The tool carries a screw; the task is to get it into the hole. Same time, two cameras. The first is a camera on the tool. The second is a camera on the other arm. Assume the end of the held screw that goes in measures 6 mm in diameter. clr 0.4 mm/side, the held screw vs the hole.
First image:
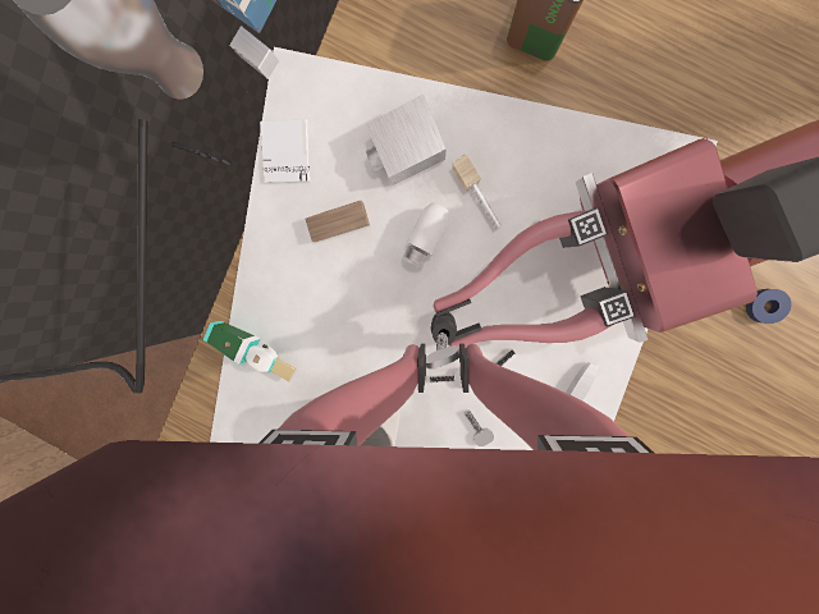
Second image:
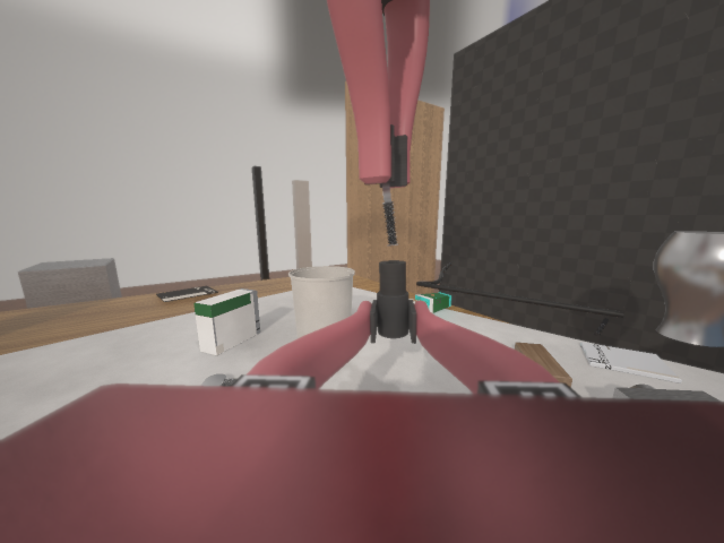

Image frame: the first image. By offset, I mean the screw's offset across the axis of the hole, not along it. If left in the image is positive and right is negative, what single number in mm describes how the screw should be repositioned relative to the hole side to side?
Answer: -1.2 mm
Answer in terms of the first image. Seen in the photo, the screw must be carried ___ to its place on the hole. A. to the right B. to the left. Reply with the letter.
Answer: A
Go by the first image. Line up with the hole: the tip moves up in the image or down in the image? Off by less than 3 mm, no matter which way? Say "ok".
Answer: ok
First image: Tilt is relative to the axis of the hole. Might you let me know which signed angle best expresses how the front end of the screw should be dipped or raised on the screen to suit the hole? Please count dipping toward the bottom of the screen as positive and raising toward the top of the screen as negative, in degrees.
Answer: +7°
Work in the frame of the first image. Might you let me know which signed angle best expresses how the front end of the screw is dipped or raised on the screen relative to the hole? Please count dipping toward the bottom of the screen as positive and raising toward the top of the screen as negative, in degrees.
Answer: -7°
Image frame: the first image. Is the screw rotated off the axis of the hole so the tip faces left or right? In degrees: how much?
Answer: 0°
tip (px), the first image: (442, 337)
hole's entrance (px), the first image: (444, 334)
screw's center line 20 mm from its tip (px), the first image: (442, 351)
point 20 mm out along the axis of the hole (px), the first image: (444, 342)
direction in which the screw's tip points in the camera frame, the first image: [0.09, -0.28, 0.96]
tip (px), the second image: (393, 245)
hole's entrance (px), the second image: (392, 262)
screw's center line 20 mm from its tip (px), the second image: (388, 205)
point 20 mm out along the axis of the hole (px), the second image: (392, 223)
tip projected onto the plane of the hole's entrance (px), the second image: (393, 261)
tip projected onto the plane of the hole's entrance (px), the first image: (441, 334)
